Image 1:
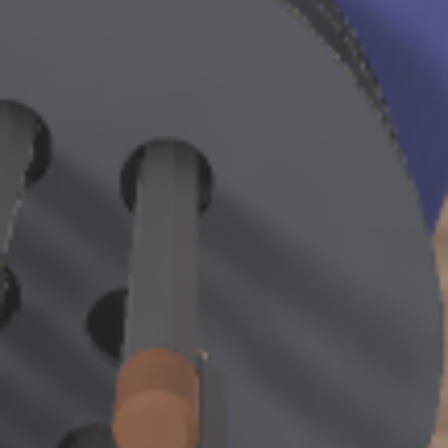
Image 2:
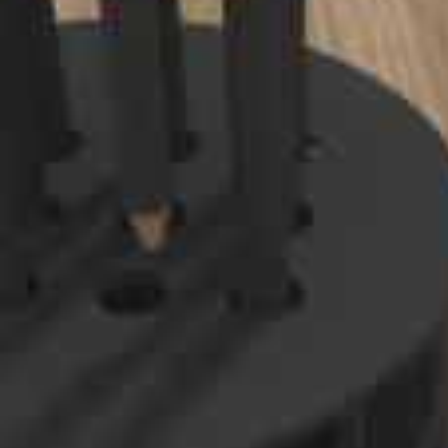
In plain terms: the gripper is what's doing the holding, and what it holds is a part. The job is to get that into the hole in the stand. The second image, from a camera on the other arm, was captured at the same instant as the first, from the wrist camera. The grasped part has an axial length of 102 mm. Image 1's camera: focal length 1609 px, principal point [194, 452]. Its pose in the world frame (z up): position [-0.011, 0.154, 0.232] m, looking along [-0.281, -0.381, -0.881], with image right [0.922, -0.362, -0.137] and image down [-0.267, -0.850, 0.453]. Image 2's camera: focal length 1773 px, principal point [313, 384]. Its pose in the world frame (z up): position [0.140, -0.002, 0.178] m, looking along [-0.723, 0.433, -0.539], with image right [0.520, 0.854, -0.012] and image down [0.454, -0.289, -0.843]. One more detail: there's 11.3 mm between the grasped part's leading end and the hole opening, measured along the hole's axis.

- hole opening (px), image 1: [130, 329]
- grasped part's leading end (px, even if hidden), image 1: [194, 345]
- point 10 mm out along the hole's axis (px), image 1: [127, 364]
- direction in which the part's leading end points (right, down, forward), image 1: [0.00, -0.49, 0.87]
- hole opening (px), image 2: [133, 292]
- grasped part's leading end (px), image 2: [153, 259]
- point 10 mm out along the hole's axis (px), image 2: [127, 237]
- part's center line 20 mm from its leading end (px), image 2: [141, 139]
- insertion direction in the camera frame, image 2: [0.02, 0.76, 0.65]
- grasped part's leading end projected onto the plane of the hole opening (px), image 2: [159, 322]
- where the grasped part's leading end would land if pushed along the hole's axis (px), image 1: [194, 306]
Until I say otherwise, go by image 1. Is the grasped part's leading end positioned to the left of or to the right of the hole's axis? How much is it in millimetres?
7.8 mm right
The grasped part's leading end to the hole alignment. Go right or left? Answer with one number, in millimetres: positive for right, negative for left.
-7.8
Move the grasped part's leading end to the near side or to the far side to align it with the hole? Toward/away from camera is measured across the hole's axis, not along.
far side
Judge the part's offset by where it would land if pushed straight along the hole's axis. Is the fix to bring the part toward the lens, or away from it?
Away from the lens, 3.5 mm.
